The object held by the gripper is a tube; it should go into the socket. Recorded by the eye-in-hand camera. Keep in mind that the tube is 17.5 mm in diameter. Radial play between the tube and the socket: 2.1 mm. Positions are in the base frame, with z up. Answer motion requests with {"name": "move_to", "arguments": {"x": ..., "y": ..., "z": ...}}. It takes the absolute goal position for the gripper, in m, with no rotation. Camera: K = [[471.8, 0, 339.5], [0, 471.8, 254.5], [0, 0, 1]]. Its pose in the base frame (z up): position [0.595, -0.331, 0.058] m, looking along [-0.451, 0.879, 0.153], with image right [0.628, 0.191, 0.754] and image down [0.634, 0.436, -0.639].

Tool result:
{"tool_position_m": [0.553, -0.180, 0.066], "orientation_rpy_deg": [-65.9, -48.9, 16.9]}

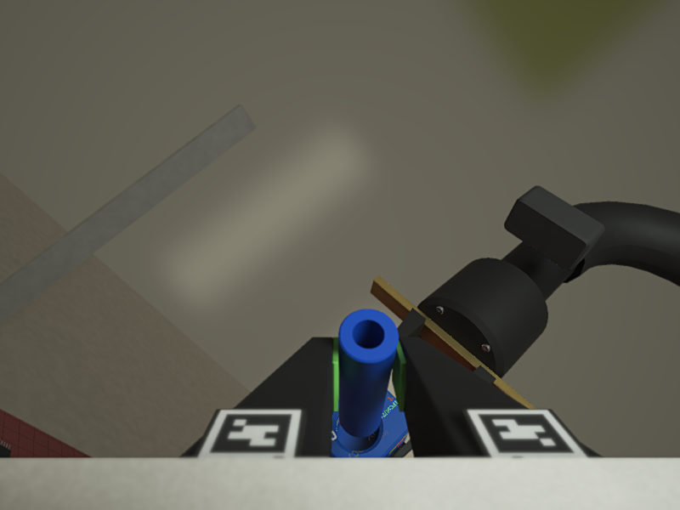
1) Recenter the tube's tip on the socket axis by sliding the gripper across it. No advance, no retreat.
{"name": "move_to", "arguments": {"x": 0.548, "y": -0.179, "z": 0.070}}
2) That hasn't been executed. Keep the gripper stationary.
{"name": "move_to", "arguments": {"x": 0.553, "y": -0.180, "z": 0.066}}
